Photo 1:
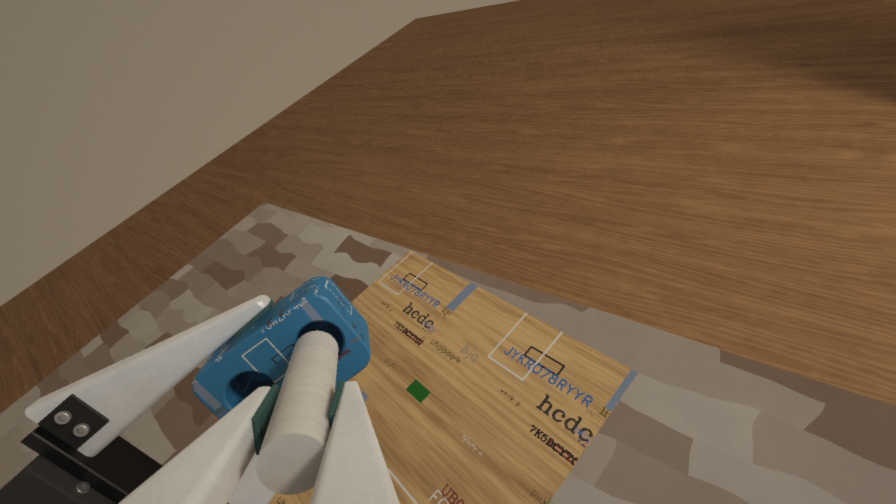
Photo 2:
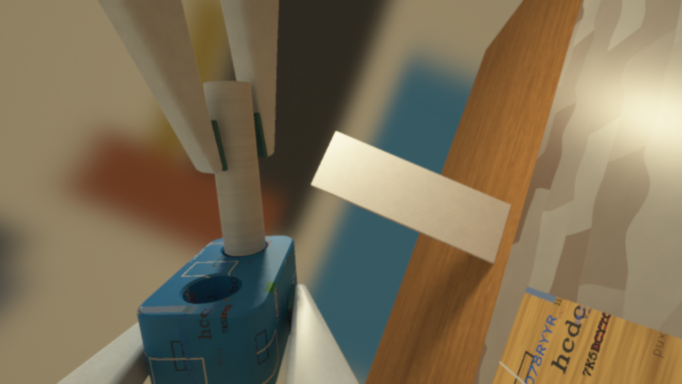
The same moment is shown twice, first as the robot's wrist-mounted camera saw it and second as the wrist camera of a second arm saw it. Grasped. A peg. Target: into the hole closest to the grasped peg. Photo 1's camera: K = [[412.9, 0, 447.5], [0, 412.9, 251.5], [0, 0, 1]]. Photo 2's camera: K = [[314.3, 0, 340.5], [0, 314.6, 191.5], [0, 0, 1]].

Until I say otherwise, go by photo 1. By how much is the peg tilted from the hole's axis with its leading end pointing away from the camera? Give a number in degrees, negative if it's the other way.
0
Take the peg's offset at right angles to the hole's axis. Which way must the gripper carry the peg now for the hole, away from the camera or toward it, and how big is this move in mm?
Toward the camera, 3 mm.
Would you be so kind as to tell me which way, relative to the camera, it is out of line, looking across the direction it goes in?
Away from the camera
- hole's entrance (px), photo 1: [319, 343]
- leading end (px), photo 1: [316, 350]
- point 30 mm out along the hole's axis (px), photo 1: [312, 381]
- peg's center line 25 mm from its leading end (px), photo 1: [309, 382]
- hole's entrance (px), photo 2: [244, 247]
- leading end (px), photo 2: [245, 247]
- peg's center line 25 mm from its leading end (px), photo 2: [239, 189]
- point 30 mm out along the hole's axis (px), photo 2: [236, 177]
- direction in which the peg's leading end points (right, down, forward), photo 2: [0.04, 0.97, 0.22]
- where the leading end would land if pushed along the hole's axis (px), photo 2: [245, 249]
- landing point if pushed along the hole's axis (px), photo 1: [316, 349]
